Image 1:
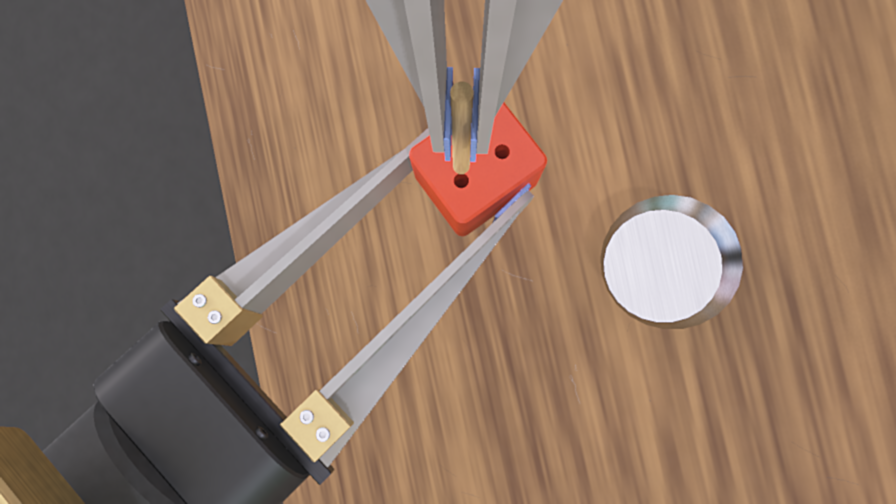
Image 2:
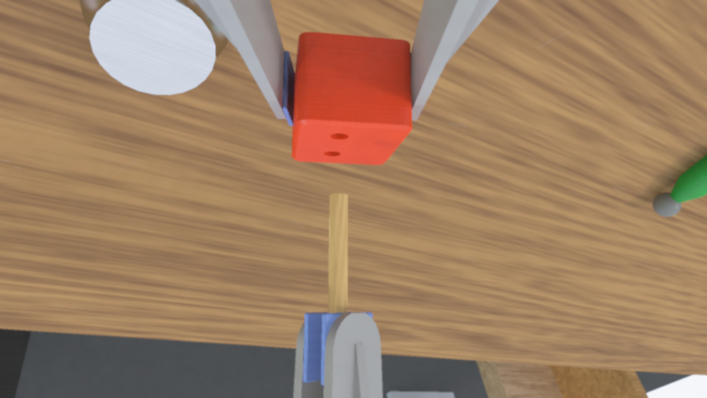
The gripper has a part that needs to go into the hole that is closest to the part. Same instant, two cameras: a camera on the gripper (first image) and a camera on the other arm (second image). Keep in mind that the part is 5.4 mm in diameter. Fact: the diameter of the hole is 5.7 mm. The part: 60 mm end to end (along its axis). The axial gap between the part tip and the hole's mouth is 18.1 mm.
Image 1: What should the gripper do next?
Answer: It's lined up and straight, so push it straight in.
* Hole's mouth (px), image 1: (461, 180)
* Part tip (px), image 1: (461, 166)
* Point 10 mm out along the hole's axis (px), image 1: (461, 172)
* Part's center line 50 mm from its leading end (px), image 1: (461, 108)
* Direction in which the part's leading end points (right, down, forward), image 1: [0.03, 0.16, 0.99]
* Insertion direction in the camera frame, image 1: [0.03, 0.16, 0.99]
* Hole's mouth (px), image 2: (339, 136)
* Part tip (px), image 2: (338, 195)
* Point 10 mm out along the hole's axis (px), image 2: (339, 168)
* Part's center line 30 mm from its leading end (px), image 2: (337, 299)
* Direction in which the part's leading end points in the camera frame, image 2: [0.01, -0.98, 0.21]
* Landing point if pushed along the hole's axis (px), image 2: (339, 136)
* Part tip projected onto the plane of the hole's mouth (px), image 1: (461, 180)
